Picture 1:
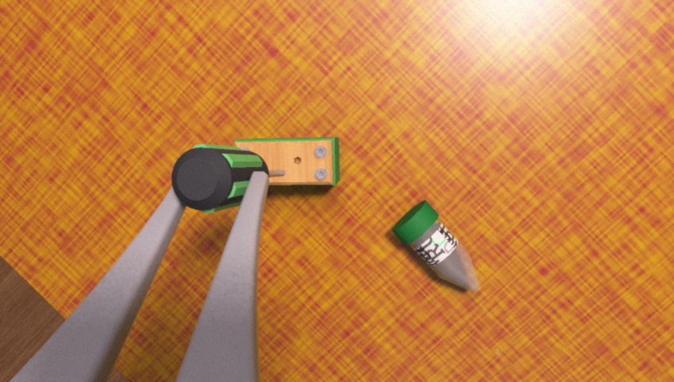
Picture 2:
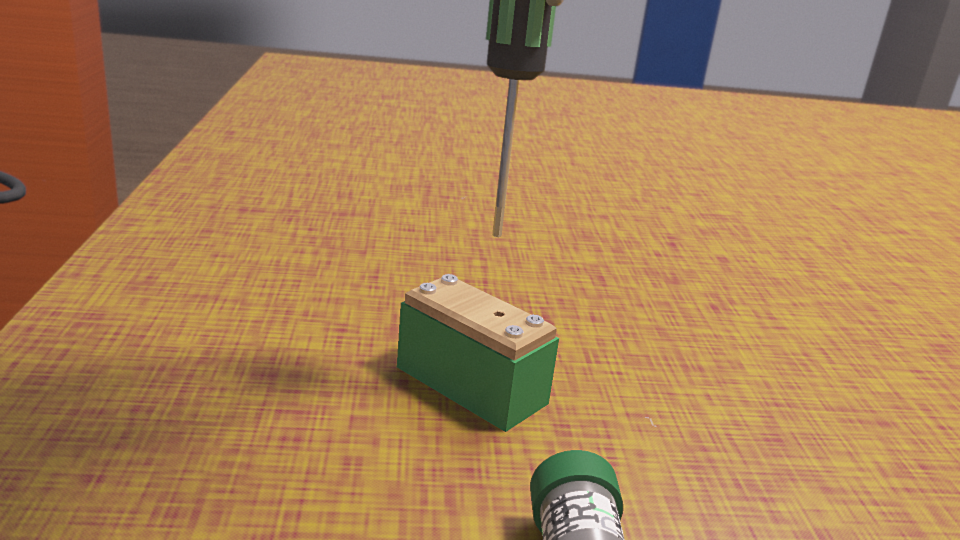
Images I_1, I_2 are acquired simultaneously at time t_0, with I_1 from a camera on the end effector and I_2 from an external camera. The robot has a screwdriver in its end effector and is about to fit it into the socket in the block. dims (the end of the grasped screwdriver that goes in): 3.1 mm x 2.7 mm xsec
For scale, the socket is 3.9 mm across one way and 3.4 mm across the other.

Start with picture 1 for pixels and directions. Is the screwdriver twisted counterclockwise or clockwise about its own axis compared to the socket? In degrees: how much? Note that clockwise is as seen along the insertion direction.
Hard to tell from this view: probably between 24.0 degrees clockwise and 12.0 degrees counterclockwise. A closer look or another angle would help.
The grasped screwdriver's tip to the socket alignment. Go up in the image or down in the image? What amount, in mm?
Up, 3.5 mm
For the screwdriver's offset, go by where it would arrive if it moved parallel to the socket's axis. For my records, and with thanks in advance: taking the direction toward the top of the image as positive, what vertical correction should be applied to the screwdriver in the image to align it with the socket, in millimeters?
+3.5 mm
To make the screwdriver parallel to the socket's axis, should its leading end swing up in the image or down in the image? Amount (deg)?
Up, 3.9 degrees
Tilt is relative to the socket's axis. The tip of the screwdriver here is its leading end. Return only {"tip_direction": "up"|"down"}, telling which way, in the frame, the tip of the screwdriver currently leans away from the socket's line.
{"tip_direction": "down"}
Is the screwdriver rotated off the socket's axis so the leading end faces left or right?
Right
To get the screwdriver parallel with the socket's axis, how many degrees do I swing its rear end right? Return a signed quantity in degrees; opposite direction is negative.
3.3
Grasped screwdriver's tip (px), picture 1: (282, 172)
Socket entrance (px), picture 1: (297, 160)
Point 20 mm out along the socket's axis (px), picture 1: (290, 163)
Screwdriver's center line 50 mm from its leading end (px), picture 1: (247, 175)
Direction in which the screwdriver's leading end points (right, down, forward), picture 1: [0.15, -0.05, 0.99]
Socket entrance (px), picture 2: (499, 313)
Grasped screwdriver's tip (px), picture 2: (496, 236)
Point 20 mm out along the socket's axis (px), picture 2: (505, 260)
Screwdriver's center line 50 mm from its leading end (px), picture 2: (514, 77)
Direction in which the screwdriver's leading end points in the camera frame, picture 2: [-0.10, 0.93, 0.34]
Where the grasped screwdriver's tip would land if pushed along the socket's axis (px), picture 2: (487, 314)
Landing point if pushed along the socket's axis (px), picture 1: (293, 167)
